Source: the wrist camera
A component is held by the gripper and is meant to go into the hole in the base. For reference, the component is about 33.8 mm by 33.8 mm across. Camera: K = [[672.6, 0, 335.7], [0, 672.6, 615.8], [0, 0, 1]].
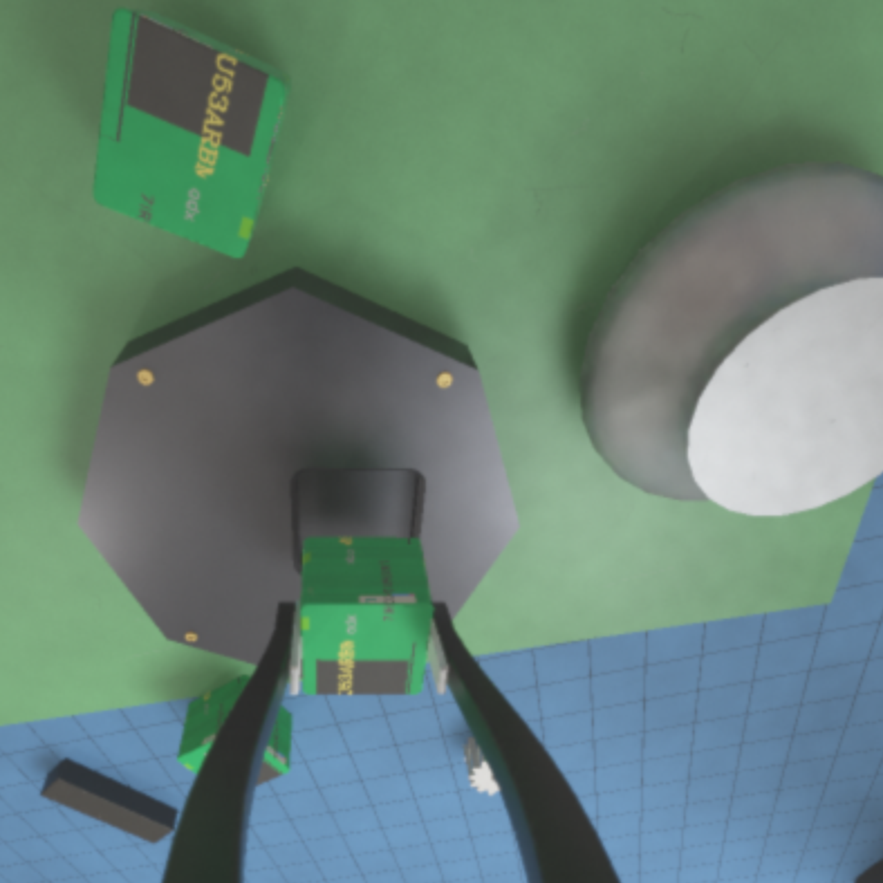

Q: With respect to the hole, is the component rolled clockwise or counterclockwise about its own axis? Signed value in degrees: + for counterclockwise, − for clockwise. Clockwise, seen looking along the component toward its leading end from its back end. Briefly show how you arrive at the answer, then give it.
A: Across its leading end, its midline runs from (305, 582) to (415, 583)
Matched to the hole, that would run from (305, 582) to (415, 583)
So it's rolled about 0°
So: 0

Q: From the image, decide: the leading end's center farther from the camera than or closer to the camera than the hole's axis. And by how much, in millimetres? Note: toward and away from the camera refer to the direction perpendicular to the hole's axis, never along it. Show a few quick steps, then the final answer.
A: Leading end at (360, 583), hole at (356, 526)
Gap along the axis ≈ 18.6 mm
Pushed straight in, it lands at (358, 547)
Its miss has a component of 21.1 px farther from the camera
Scale that way ≈ 2.62 px/mm
Offset = 21.1 / 2.62 = 8.1 mm
So: Farther, 8.1 mm

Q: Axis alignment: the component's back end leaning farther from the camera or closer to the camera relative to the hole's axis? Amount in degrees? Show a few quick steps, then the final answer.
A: If it were straight, the component would be seen about 38° from end-on
It's seen about 38° from end-on
Its back end leans 38 - 38 = 0°
So: 0°

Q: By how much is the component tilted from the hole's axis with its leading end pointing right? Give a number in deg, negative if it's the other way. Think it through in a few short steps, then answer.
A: Leading end at (360, 583)
30 mm back along its center line: (364, 652)
If it were straight, that would be at (364, 652)
The difference has a component of 0.0 px right
At about 3.74 px/mm, that's 0.0 / 3.74 = 0.0 mm
Its back end leans asin(0.0 / 30) = 0° that way
So: 0

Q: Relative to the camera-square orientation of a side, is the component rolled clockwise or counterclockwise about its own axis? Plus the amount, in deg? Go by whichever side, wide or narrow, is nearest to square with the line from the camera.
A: Clockwise, 5°

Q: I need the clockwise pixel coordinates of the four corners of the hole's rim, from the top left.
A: (296, 473), (420, 474), (410, 573), (299, 572)

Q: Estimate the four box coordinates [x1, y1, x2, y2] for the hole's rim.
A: [296, 473, 420, 573]

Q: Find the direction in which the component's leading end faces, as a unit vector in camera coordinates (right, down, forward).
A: [-0.01, -0.65, 0.76]

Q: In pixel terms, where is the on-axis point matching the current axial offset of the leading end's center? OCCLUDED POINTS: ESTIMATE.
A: (358, 561)
